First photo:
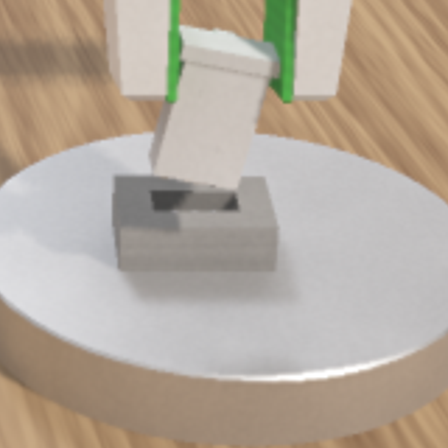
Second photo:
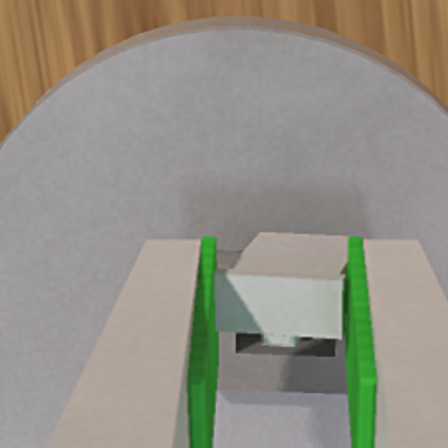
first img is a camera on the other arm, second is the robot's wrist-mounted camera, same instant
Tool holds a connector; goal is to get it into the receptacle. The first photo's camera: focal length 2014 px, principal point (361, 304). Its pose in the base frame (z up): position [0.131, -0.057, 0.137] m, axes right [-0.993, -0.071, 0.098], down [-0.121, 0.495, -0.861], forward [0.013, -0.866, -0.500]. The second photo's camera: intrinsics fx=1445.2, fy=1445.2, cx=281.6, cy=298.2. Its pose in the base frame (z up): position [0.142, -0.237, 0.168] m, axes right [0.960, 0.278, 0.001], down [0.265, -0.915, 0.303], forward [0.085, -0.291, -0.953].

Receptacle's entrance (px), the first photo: (195, 201)
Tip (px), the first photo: (191, 174)
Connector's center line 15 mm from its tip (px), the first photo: (224, 64)
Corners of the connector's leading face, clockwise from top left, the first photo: (147, 157), (230, 171), (236, 191), (152, 176)
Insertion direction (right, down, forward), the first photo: [-0.10, 0.86, 0.50]
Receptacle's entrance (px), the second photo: (286, 331)
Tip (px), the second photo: (311, 257)
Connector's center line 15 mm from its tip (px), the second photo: (282, 298)
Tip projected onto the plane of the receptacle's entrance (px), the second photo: (309, 232)
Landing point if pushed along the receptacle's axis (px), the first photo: (187, 243)
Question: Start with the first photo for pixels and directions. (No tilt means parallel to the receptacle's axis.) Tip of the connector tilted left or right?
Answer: Left
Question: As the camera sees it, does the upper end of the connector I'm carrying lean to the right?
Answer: Yes
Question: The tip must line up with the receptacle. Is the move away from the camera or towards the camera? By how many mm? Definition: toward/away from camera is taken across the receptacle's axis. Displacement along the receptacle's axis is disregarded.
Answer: Away, 11.6 mm
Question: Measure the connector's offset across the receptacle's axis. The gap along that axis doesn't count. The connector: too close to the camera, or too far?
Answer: Too close
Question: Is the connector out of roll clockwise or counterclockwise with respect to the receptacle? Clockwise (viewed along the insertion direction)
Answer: Counterclockwise
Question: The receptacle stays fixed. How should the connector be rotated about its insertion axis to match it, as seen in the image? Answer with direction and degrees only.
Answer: clockwise 2.4 degrees
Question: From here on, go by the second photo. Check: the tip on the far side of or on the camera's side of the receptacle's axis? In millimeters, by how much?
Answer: Camera's side, 11.2 mm
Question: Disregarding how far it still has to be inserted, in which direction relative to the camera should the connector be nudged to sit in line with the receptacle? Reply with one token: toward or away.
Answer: away
